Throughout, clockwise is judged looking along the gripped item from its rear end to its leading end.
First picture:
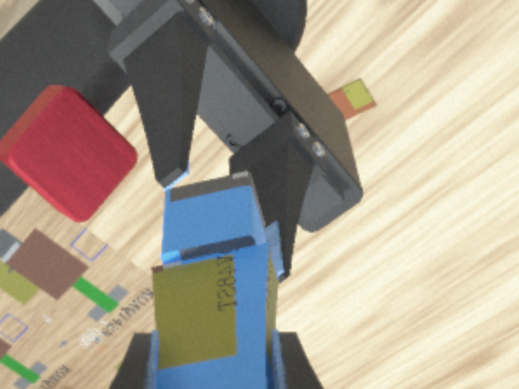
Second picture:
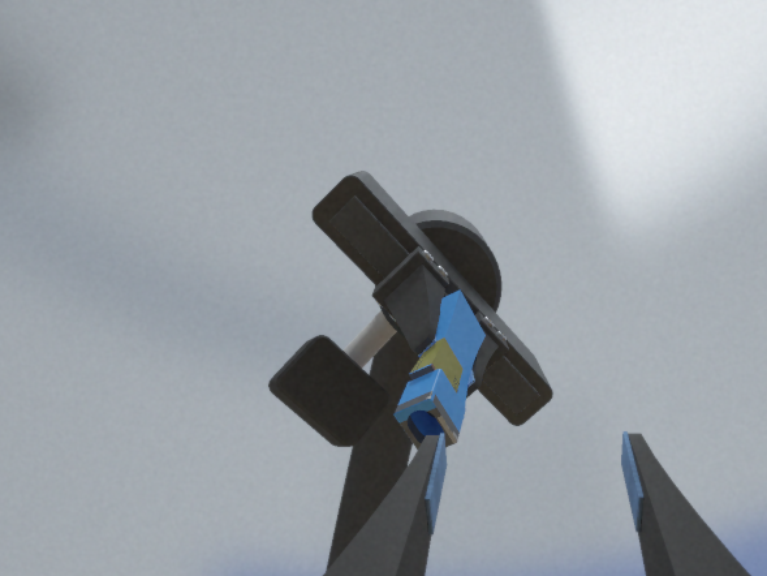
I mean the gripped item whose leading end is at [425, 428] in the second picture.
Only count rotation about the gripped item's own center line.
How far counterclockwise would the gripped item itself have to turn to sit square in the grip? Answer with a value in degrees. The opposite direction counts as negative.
-14

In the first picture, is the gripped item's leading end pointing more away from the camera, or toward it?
Away

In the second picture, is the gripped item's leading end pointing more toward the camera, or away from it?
Toward

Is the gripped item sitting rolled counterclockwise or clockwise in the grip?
Counterclockwise
